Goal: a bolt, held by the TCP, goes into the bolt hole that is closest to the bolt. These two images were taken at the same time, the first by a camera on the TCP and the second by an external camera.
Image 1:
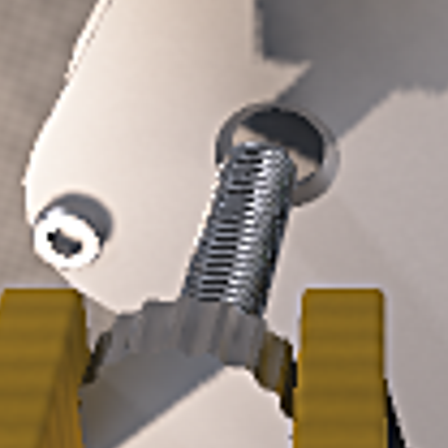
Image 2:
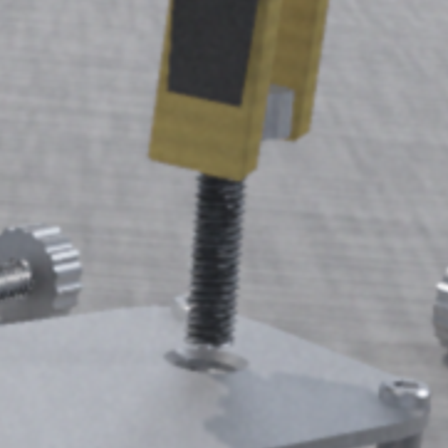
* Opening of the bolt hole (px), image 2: (206, 360)
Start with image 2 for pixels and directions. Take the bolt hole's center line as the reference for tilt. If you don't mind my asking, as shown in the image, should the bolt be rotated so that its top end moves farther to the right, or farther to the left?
Its top end should move 2° farther to the right.
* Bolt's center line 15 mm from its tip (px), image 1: (225, 294)
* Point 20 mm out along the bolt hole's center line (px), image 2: (225, 187)
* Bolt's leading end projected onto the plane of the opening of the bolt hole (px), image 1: (262, 159)
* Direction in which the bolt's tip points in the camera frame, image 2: [-0.09, 0.99, 0.09]
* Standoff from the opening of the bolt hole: 1.7 mm
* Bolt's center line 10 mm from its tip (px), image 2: (215, 255)
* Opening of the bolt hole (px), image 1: (277, 156)
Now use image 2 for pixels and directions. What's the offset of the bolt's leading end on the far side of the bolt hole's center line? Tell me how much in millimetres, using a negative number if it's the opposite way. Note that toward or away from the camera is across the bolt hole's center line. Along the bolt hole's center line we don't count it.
1.2
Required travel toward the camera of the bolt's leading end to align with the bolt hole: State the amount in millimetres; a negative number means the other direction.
1.2
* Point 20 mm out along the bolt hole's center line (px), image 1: (247, 311)
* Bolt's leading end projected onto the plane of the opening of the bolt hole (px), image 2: (207, 357)
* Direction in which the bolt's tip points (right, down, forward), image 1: [0.11, -0.62, 0.77]
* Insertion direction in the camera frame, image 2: [-0.12, 0.98, 0.16]
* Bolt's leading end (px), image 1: (260, 170)
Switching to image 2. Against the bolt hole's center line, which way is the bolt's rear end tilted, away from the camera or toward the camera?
Away
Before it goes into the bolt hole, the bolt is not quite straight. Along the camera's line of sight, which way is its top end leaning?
Away from the camera
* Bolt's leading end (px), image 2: (208, 343)
